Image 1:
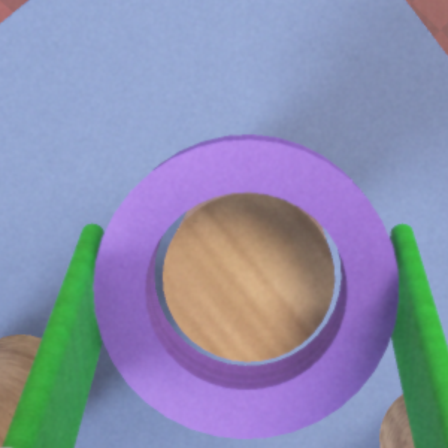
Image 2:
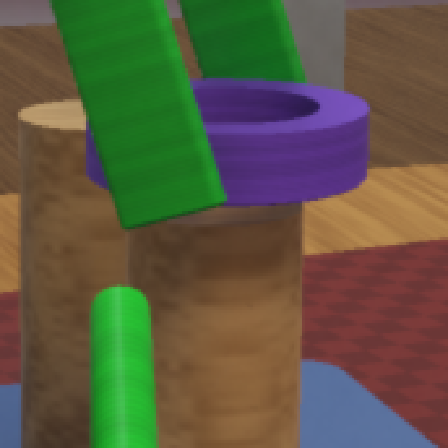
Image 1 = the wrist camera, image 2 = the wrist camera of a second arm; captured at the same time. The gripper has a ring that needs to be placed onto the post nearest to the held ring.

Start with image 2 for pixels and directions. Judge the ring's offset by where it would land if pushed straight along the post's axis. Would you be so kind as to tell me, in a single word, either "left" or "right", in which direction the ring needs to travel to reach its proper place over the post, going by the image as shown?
left
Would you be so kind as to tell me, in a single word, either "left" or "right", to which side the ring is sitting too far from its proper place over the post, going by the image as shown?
right
